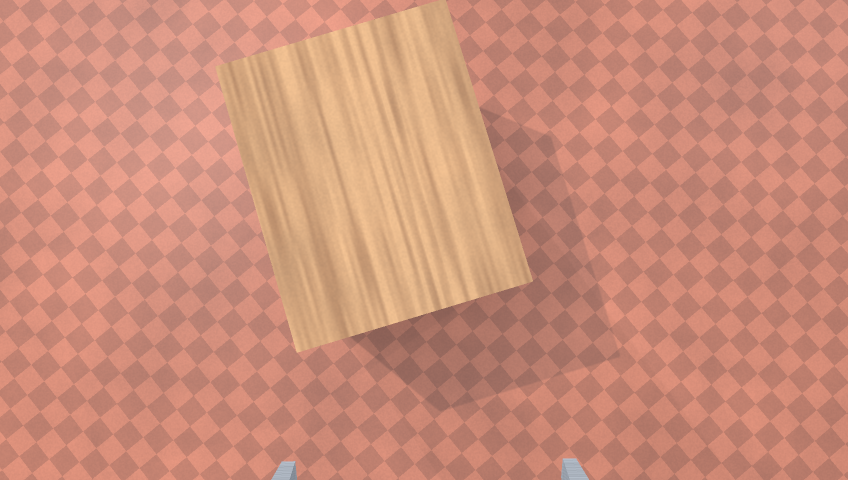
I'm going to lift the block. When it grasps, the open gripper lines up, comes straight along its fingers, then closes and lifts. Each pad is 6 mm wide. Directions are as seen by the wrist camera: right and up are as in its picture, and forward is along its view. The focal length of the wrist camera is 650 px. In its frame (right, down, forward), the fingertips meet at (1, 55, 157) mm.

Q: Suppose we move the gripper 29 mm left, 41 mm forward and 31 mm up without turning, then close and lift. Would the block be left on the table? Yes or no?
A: Yes
